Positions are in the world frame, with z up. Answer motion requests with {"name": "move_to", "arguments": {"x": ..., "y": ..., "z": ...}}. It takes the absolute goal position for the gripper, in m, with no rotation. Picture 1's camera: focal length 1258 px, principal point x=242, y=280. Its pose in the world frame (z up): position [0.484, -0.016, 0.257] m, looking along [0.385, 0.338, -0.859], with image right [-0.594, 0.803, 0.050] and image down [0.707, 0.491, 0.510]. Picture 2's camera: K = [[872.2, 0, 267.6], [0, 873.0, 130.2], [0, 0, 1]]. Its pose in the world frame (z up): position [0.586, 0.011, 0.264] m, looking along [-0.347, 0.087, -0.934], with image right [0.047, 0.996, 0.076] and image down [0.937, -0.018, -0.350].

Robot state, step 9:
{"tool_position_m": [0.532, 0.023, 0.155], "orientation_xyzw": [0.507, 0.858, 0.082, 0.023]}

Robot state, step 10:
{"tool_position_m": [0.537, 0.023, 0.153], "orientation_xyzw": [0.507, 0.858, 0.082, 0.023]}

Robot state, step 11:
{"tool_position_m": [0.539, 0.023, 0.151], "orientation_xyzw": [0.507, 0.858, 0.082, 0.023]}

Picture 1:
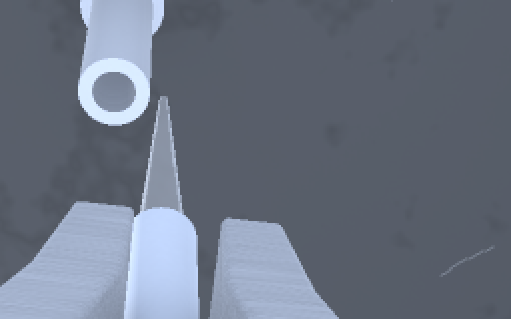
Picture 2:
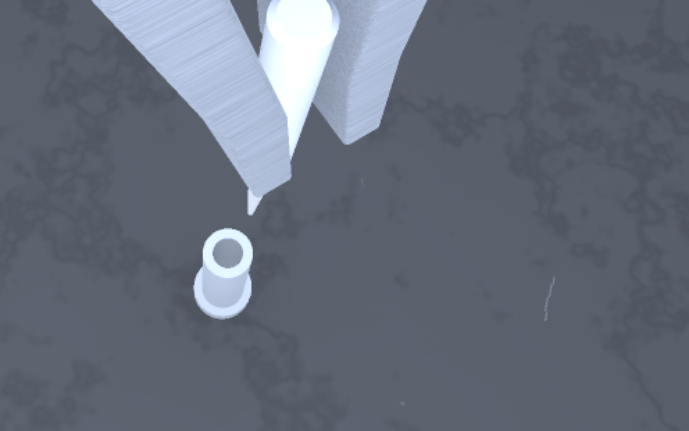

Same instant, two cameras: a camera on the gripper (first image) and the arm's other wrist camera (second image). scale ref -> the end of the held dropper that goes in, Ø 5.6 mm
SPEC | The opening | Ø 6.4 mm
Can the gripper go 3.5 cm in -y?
{"name": "move_to", "arguments": {"x": 0.539, "y": -0.012, "z": 0.151}}

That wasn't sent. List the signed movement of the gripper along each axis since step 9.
[0.007, 0.000, -0.004]

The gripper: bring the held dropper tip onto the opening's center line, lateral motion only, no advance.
{"name": "move_to", "arguments": {"x": 0.545, "y": 0.018, "z": 0.151}}
